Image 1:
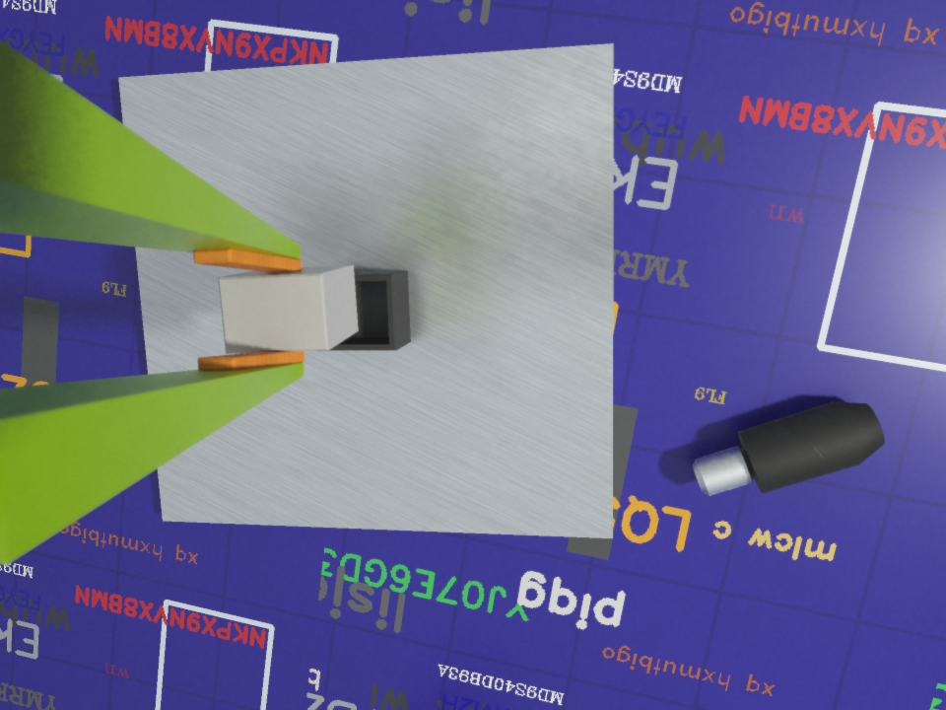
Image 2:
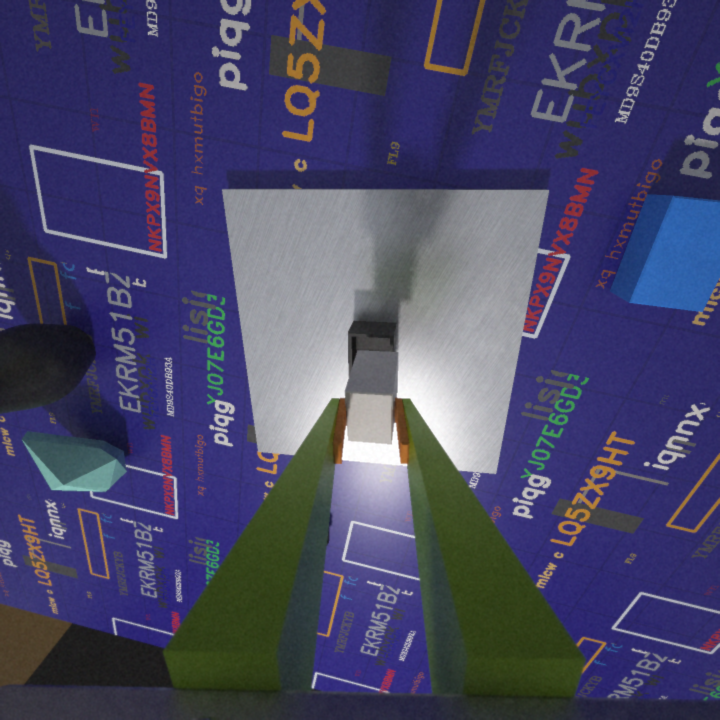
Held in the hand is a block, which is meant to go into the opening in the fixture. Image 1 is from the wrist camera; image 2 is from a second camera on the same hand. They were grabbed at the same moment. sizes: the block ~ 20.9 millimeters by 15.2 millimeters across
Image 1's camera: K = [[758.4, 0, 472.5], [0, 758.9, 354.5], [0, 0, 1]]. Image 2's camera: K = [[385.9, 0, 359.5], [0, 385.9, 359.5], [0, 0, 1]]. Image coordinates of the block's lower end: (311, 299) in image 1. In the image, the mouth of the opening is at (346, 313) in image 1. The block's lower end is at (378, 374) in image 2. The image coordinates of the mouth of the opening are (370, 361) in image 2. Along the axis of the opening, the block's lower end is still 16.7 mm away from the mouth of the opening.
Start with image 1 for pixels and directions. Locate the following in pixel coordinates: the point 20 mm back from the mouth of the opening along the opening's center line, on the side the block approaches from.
(317, 322)

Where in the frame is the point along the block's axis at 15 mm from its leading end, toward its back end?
(292, 307)

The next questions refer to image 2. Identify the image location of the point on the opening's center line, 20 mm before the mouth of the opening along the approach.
(364, 383)

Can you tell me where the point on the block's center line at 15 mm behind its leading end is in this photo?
(373, 397)

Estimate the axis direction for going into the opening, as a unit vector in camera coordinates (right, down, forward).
[0.14, -0.41, 0.90]

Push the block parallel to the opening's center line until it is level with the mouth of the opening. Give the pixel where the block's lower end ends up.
(382, 356)

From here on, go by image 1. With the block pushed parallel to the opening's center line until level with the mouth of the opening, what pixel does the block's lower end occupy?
(336, 293)

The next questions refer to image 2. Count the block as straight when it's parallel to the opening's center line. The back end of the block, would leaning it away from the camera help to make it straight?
No

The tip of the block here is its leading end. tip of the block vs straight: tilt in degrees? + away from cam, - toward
-5°

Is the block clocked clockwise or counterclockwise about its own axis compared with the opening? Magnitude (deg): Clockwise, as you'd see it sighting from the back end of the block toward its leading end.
counterclockwise, 1 degree

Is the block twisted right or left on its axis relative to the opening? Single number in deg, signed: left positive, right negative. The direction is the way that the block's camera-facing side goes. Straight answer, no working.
+1

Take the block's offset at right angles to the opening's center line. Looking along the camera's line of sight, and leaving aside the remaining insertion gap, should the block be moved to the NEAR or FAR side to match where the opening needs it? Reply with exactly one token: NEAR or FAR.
FAR

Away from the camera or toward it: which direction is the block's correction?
Away from the camera.

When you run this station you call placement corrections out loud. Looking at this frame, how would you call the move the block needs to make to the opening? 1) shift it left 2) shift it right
1

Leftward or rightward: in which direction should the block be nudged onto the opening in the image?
Leftward

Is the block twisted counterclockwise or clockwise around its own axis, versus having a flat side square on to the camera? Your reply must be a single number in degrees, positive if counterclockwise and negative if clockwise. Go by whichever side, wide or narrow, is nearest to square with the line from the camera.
+10
